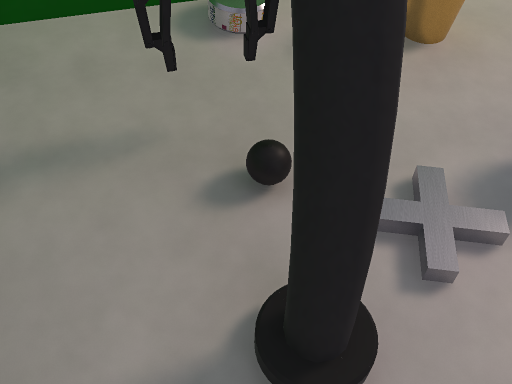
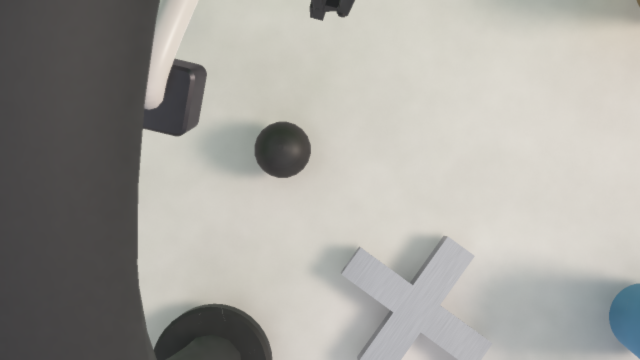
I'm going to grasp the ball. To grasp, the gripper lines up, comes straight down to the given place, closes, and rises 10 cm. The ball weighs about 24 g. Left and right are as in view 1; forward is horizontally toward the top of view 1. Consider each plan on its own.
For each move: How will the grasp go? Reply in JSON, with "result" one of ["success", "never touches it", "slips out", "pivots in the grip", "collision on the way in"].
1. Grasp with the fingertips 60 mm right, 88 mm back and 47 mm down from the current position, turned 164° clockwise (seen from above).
{"result": "success"}
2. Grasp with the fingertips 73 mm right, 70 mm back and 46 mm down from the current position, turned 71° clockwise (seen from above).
{"result": "slips out"}
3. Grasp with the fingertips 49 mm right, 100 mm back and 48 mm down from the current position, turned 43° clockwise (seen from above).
{"result": "slips out"}
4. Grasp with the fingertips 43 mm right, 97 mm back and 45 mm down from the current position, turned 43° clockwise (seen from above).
{"result": "slips out"}
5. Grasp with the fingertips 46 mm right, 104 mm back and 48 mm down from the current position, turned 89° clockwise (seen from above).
{"result": "collision on the way in"}
